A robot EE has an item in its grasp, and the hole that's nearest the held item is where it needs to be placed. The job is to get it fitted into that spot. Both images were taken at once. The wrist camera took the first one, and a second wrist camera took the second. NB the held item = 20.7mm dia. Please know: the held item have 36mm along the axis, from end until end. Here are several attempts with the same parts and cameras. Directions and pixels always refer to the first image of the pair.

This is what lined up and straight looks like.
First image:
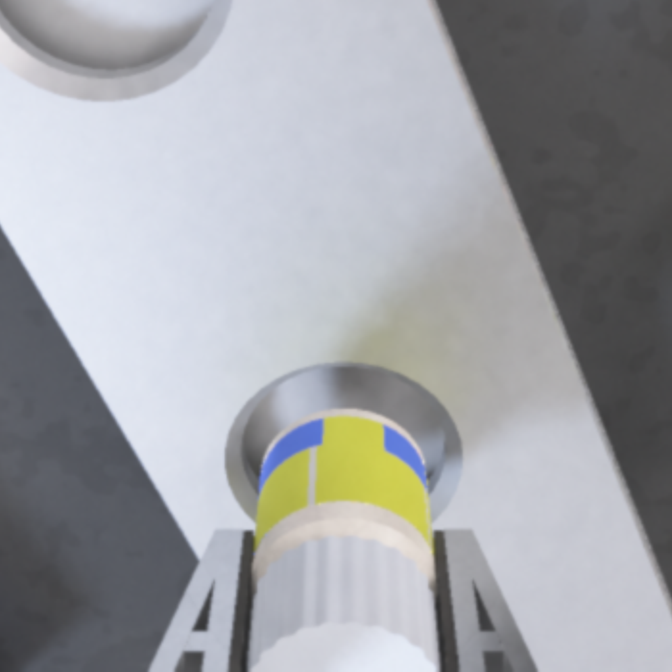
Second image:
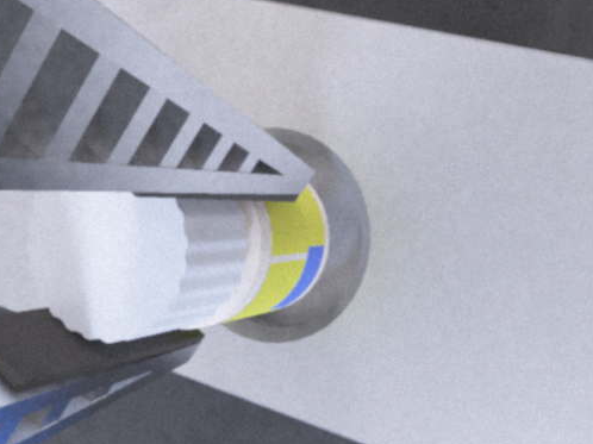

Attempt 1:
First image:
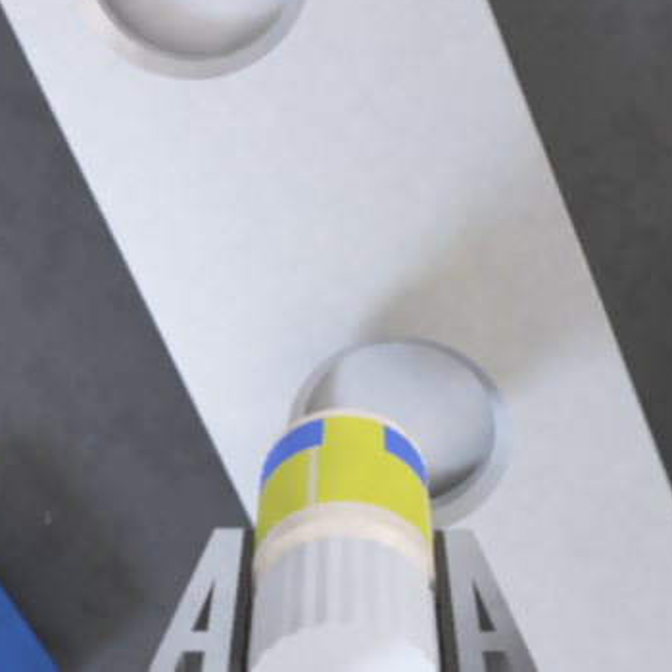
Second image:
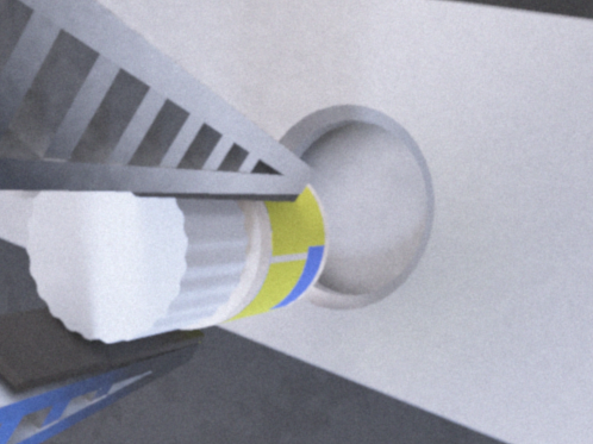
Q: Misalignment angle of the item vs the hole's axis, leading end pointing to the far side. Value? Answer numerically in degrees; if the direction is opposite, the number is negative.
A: -7.7
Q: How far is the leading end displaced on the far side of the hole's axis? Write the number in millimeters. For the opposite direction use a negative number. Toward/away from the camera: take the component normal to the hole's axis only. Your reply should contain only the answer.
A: -1.6
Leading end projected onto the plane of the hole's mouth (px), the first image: (347, 425)
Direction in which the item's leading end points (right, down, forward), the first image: [0.00, -0.41, 0.91]

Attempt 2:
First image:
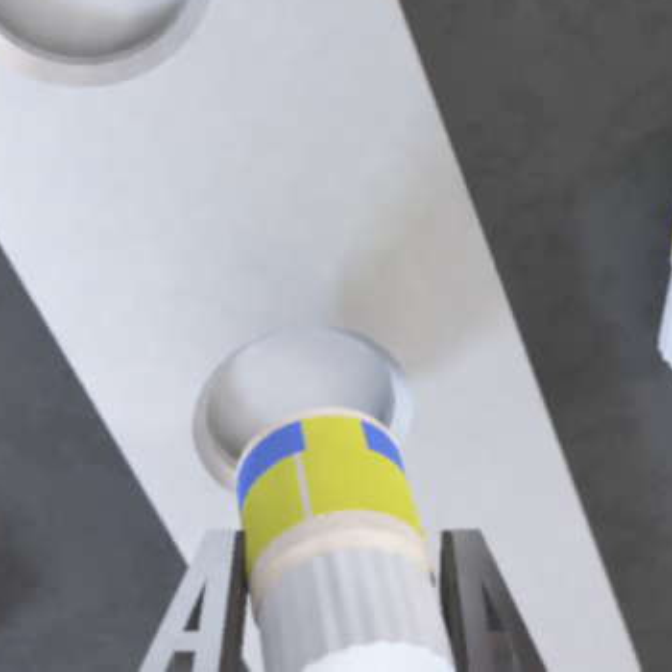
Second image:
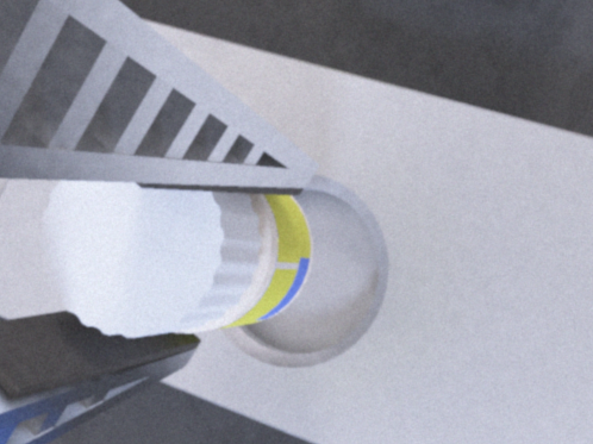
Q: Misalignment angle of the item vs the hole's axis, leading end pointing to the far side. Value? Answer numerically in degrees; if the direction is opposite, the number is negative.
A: -4.9
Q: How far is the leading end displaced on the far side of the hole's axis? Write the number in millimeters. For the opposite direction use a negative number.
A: -3.3
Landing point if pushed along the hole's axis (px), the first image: (302, 400)
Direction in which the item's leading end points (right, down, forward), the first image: [-0.16, -0.48, 0.86]

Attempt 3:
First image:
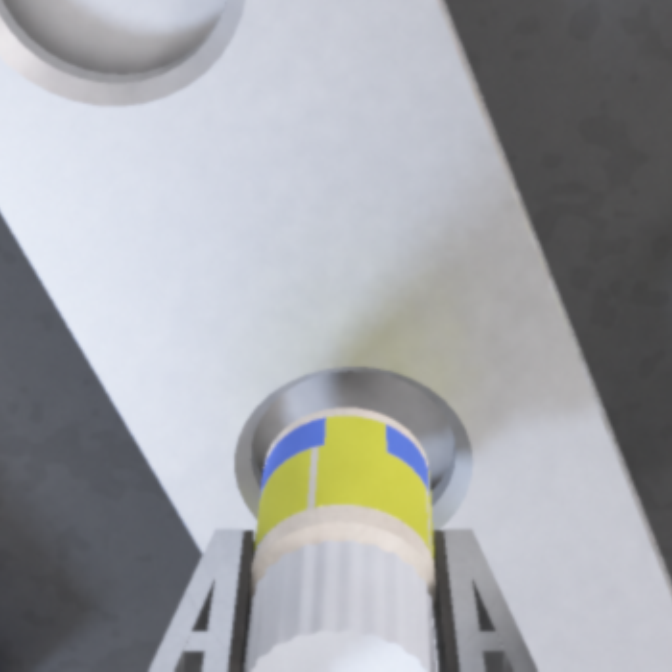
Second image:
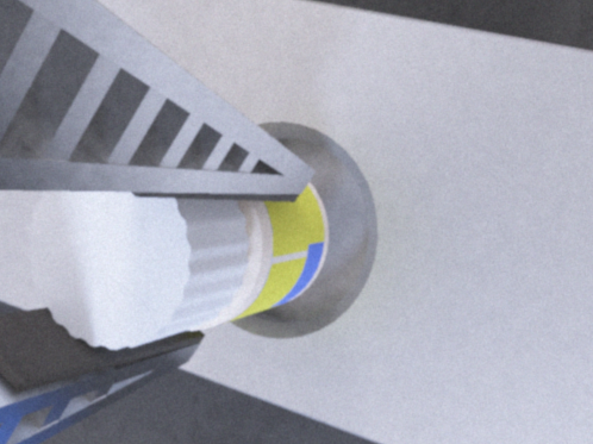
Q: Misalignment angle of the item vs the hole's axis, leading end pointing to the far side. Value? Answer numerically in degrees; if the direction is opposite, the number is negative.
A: -1.9
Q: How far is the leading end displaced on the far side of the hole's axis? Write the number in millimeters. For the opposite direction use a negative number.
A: -1.0
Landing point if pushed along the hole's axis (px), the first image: (346, 461)
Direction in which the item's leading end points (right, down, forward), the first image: [0.02, -0.44, 0.90]

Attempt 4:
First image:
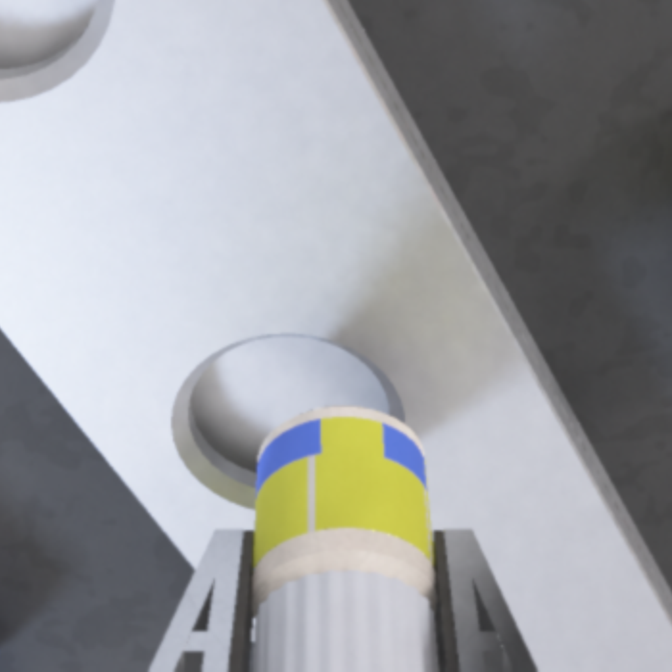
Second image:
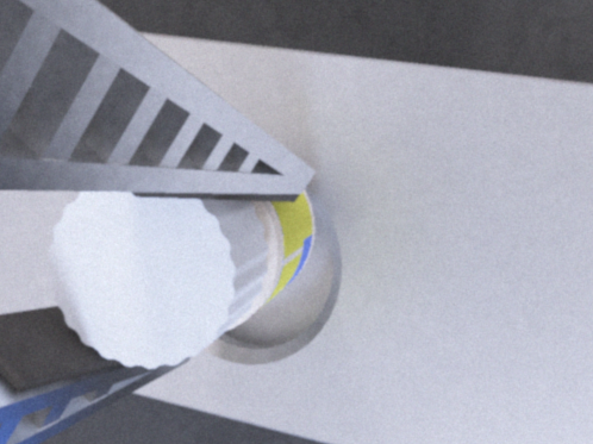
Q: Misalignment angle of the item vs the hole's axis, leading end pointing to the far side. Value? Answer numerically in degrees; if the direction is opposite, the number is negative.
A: -9.2
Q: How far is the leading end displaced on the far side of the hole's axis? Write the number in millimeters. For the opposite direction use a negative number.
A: -1.6
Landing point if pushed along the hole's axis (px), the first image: (341, 419)
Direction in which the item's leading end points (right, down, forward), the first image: [-0.02, -0.61, 0.79]
